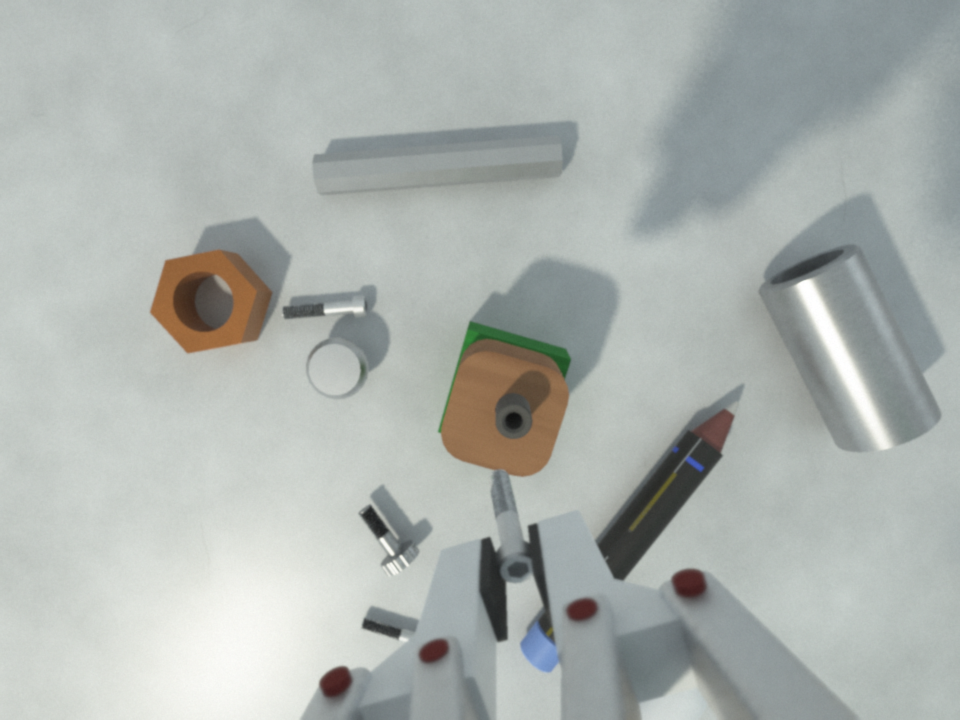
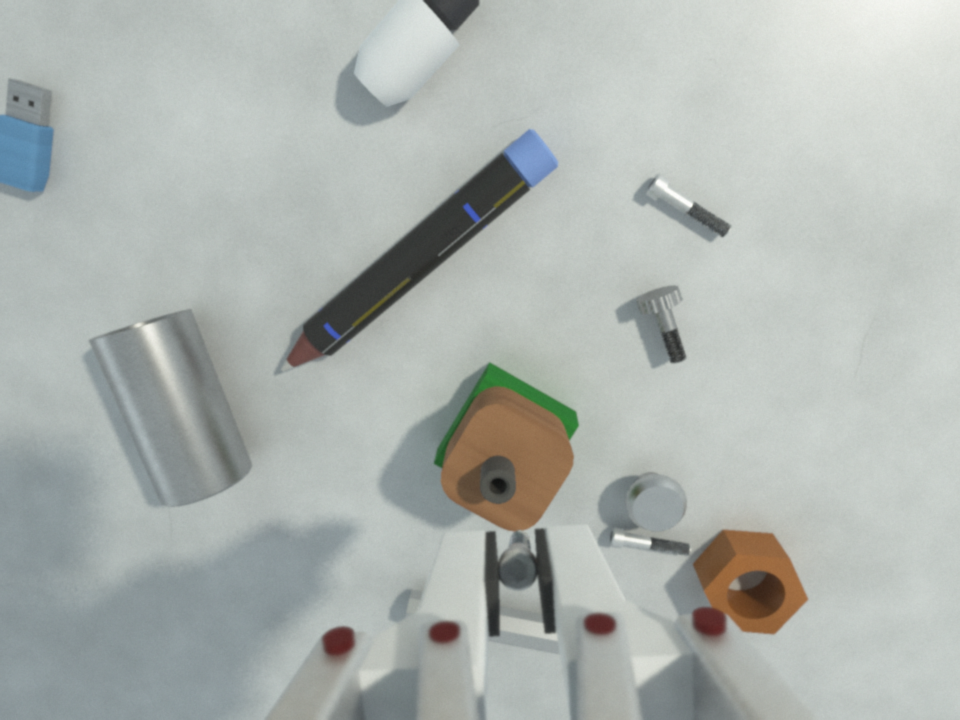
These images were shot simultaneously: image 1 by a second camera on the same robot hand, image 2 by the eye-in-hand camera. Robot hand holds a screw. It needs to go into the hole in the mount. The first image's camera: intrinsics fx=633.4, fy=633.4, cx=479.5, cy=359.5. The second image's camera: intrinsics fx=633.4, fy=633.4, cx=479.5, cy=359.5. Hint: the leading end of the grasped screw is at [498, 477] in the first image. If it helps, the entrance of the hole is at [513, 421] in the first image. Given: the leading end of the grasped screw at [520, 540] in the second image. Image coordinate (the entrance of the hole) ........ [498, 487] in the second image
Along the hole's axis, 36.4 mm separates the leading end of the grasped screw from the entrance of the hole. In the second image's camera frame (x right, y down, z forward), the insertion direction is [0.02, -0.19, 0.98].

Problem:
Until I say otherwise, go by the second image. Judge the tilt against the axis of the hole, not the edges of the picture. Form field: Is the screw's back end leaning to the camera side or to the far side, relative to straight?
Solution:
The back end leans 15.9° to the camera side.
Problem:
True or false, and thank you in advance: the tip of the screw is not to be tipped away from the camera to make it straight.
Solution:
True
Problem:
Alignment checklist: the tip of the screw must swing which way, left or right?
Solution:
left
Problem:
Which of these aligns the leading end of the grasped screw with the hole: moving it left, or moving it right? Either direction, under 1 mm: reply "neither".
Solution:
Left
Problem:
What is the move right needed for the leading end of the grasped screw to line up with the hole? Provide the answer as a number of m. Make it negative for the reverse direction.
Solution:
-0.0052
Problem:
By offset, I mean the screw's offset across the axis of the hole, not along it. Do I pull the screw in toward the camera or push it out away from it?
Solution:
Push it out away from the camera, 1.3 mm.
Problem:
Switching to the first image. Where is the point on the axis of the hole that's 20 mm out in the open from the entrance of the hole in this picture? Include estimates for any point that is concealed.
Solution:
[516, 443]
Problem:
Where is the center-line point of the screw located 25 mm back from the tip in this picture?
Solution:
[514, 553]
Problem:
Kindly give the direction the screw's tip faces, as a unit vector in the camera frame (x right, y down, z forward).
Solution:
[-0.10, -0.42, 0.90]
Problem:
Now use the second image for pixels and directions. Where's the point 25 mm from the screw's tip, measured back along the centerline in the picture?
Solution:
[517, 565]
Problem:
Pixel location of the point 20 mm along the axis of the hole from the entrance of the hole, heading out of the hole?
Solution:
[498, 516]
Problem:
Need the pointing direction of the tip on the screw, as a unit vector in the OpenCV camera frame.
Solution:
[0.08, 0.09, 0.99]
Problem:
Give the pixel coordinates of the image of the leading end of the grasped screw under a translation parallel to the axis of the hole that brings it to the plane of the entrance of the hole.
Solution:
[515, 482]
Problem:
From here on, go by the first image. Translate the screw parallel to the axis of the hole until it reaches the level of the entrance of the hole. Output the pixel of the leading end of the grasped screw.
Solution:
[497, 430]
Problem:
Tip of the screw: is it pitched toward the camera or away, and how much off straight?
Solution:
Toward, 14.9°
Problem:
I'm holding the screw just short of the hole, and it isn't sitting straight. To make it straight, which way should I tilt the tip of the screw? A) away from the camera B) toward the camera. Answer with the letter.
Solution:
A
